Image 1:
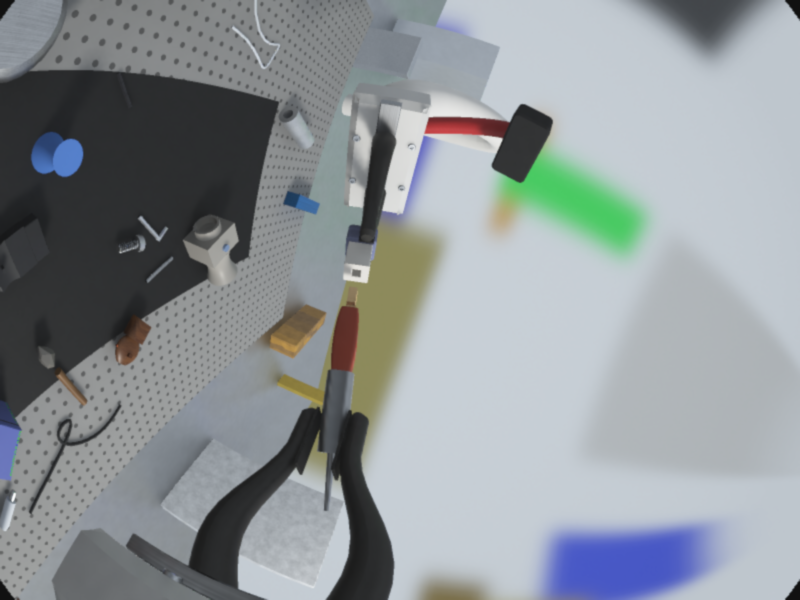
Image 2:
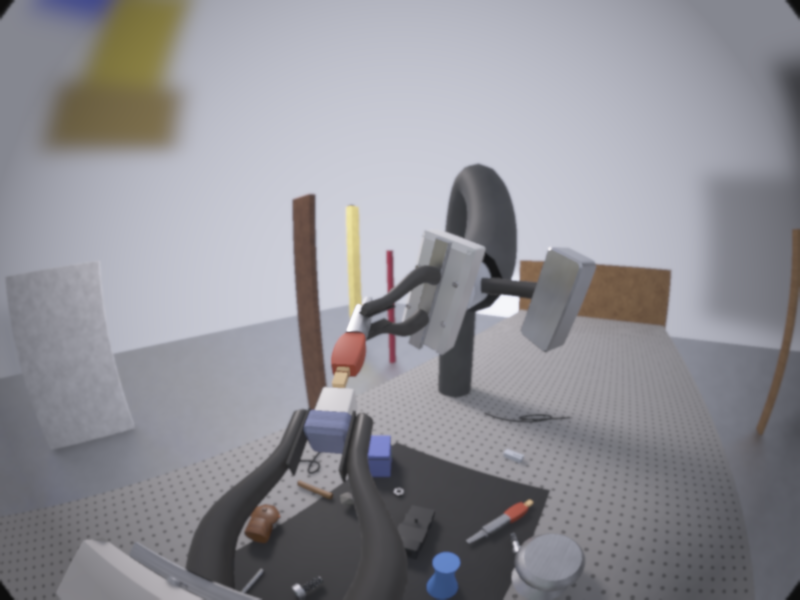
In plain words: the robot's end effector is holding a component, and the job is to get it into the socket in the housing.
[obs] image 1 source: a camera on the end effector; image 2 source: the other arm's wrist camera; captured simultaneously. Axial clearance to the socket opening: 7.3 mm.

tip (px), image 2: (338, 387)
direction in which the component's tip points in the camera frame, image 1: [0.06, -0.86, 0.51]
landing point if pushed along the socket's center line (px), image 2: (334, 398)

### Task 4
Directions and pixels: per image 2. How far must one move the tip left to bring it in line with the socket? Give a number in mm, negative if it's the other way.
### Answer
-2.5

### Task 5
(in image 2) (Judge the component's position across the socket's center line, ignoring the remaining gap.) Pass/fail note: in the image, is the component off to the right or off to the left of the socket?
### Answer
Off to the left
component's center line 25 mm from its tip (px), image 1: (345, 341)
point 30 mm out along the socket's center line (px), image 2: (353, 356)

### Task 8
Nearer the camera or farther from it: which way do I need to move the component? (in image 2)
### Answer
Nearer the camera.
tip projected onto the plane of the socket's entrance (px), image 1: (355, 276)
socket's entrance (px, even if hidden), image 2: (340, 398)
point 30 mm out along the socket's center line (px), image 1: (346, 334)
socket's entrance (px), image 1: (356, 273)
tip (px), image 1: (353, 290)
